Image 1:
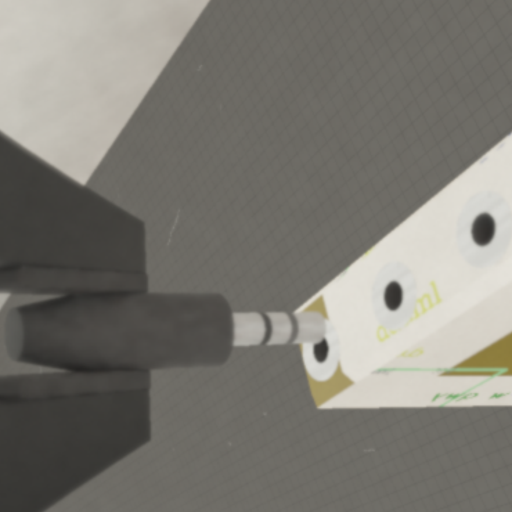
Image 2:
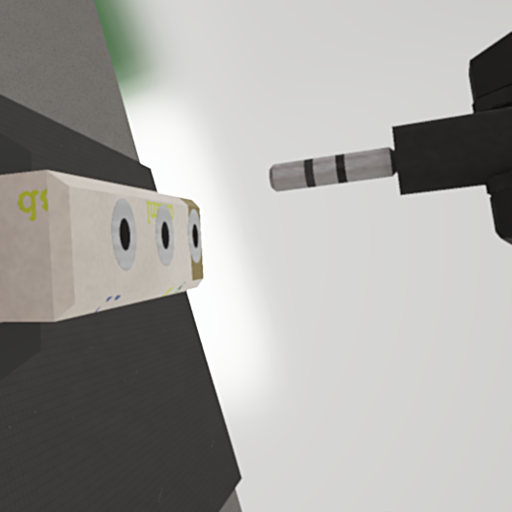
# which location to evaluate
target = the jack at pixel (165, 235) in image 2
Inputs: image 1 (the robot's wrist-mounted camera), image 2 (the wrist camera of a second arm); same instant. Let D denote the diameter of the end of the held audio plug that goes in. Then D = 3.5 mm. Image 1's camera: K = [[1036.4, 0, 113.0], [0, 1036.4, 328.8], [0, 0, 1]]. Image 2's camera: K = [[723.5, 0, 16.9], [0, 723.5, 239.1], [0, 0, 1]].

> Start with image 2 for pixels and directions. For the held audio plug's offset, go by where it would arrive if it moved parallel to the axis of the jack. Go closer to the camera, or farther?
Farther.

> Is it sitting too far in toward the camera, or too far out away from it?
Too far in toward the camera

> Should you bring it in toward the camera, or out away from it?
Out away from it

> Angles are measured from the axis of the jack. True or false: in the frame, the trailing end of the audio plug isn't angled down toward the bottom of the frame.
True

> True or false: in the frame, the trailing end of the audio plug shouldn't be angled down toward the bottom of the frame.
False

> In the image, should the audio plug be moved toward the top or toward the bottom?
Bottom
